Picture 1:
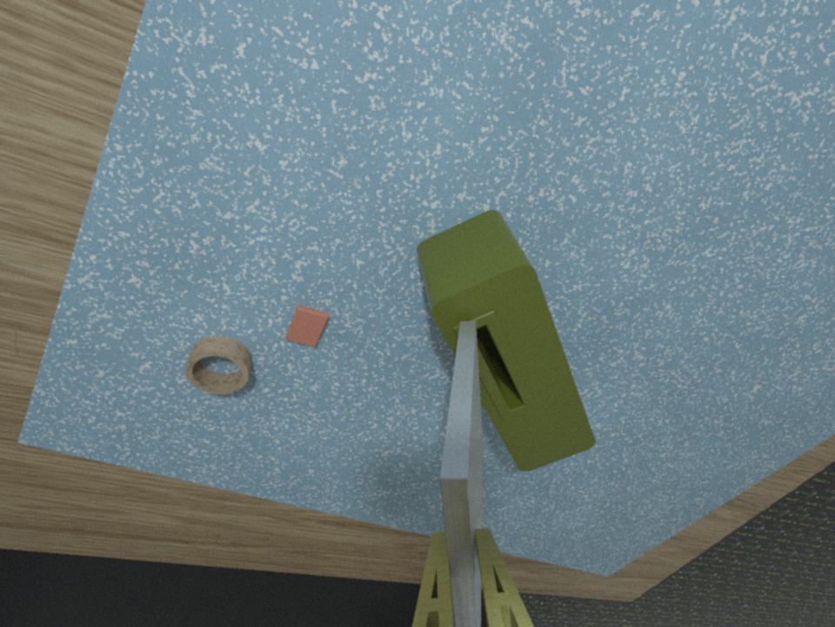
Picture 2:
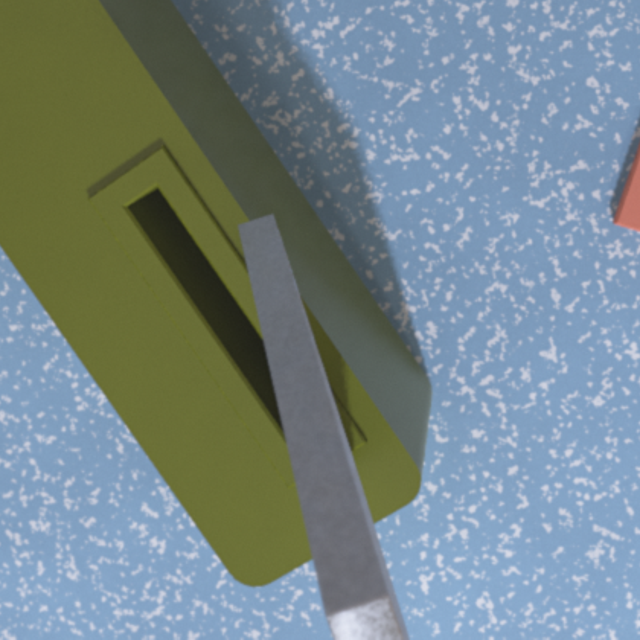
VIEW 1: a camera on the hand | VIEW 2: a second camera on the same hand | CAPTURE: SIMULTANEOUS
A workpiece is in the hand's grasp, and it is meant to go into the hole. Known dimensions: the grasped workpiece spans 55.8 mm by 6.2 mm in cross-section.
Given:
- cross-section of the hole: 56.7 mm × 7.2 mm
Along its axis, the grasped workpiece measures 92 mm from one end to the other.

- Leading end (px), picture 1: [471, 381]
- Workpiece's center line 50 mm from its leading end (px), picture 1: [467, 458]
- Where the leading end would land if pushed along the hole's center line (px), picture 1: [467, 365]

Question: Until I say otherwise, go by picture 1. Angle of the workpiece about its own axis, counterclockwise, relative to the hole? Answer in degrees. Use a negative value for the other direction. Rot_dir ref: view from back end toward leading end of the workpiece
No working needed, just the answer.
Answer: -19

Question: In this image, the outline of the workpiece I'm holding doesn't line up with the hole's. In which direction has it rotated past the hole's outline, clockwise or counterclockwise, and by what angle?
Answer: Clockwise, 19°.

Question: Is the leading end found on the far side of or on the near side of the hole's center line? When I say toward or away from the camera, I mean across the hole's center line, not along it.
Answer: Near side

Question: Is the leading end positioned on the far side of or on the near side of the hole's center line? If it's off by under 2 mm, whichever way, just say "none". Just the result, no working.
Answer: Near side
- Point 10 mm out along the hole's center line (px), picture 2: [214, 336]
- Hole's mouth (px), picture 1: [499, 371]

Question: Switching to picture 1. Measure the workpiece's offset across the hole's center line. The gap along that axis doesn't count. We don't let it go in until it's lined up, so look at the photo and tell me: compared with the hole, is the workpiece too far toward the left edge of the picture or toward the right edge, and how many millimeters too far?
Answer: Toward the left edge, 12.6 mm

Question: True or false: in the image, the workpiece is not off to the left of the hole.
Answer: False
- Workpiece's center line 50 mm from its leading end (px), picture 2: [351, 537]
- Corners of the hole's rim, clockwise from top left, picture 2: [125, 206], [155, 186], [326, 433], [295, 452]
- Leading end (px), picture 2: [300, 354]
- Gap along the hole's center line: 9.8 mm
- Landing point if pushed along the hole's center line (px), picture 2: [309, 338]
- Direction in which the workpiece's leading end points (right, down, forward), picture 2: [-0.15, -0.38, 0.91]

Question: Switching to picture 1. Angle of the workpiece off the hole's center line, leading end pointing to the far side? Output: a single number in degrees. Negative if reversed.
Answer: 19

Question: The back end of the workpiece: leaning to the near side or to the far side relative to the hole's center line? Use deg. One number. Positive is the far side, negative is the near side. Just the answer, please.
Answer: -19

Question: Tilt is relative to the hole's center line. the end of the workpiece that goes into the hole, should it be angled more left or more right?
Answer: left

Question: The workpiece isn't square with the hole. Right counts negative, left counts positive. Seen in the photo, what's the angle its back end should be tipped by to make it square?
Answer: -9°
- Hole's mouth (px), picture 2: [226, 320]

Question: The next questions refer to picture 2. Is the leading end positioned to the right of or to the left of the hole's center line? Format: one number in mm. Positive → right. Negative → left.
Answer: 15.7

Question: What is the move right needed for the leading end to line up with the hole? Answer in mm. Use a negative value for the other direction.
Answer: -15.7

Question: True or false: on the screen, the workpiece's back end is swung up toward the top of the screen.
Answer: False
